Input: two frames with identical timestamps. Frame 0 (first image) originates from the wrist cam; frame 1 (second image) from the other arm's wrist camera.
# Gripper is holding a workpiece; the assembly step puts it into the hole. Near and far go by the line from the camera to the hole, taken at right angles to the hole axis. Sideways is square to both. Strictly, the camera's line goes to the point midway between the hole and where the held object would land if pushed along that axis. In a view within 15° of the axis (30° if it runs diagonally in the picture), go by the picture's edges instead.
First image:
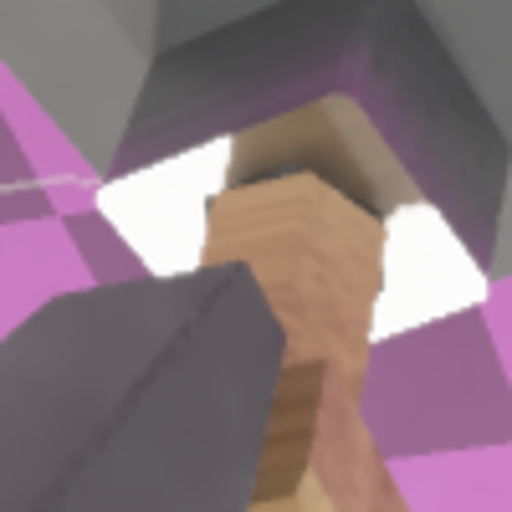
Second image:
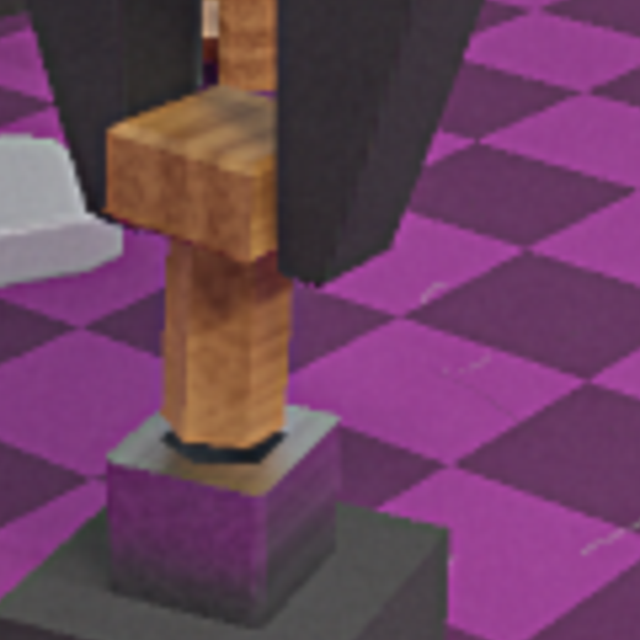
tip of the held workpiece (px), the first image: (297, 249)
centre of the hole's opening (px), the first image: (296, 245)
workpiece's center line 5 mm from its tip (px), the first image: (286, 299)
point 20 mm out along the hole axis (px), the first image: (235, 458)
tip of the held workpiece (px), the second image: (222, 421)
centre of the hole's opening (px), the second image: (224, 437)
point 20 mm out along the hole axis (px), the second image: (224, 254)
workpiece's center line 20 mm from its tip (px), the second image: (231, 235)
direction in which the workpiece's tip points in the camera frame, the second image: [-0.07, 0.91, 0.42]
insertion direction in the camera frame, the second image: [-0.03, 0.90, 0.43]
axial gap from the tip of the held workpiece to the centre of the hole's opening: 1.4 mm
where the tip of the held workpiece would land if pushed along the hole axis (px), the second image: (222, 433)
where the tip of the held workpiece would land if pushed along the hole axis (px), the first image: (300, 235)

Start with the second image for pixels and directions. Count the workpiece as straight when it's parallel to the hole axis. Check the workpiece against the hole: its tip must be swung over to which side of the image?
Right

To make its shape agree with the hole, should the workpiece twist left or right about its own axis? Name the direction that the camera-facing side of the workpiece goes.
right

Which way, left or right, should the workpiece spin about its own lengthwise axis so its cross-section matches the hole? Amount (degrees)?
right, 11 deg

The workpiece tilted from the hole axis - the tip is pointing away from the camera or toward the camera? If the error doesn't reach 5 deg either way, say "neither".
neither

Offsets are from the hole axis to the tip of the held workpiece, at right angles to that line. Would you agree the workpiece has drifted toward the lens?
No

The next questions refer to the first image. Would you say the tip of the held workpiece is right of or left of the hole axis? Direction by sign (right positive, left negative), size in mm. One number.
0.1
